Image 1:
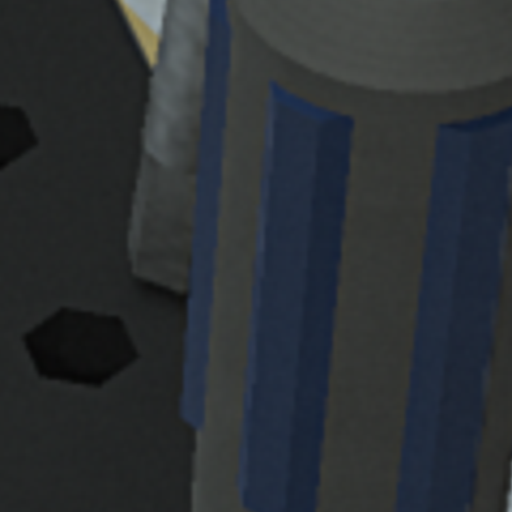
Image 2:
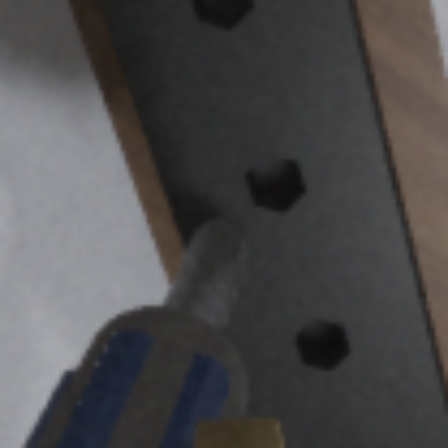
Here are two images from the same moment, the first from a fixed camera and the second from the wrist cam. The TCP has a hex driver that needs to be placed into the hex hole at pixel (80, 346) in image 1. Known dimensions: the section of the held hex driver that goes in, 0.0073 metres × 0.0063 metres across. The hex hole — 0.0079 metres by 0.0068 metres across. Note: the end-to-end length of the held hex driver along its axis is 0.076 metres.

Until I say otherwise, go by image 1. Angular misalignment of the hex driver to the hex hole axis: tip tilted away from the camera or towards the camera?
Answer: towards
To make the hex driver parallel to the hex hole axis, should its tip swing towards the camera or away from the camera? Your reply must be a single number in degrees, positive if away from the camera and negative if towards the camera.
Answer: 5
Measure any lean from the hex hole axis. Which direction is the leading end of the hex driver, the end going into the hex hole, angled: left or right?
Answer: left
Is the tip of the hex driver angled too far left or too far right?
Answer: Too far left
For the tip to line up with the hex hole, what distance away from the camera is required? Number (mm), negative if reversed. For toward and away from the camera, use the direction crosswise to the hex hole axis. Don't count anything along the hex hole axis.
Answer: -8
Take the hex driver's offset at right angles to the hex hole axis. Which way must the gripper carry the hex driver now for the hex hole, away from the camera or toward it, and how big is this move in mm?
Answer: Toward the camera, 8 mm.
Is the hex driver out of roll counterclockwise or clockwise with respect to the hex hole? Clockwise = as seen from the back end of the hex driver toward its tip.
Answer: clockwise
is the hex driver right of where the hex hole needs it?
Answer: yes
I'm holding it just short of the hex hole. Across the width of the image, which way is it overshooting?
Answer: To the right.
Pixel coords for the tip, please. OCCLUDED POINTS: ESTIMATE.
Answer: [176, 263]
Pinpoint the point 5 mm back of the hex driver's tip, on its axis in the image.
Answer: [187, 203]
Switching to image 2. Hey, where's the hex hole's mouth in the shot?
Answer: [275, 183]
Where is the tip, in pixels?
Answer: [223, 241]
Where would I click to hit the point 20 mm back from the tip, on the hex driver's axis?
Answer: [196, 310]
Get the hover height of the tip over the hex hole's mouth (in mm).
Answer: 1
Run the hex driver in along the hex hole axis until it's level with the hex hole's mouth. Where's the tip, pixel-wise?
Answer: [224, 240]
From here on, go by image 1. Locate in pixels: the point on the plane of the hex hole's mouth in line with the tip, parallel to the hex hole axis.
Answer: [175, 269]
